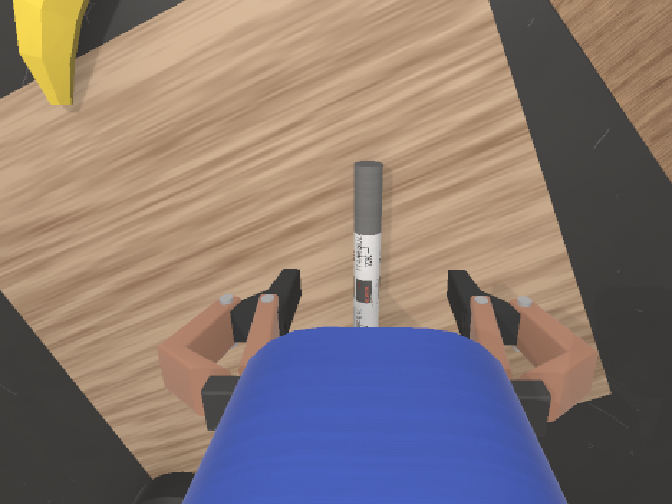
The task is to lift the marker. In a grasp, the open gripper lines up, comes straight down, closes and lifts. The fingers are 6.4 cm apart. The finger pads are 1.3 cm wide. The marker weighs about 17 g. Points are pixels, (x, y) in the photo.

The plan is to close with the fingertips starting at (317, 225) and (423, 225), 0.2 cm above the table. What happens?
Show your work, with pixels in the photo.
Way in: clear.
The fingers overlap it by 1.4 cm from their tips.
Width at the pads: 1.6 cm
Once gripped, the pads press on it head-on.
Weight: about 17 g
Center of mass: (366, 274), 3.0 cm horizontally from the middle of where it's gripped
The pads can hold that.
Answer: It's held firmly, and lifts cleanly.
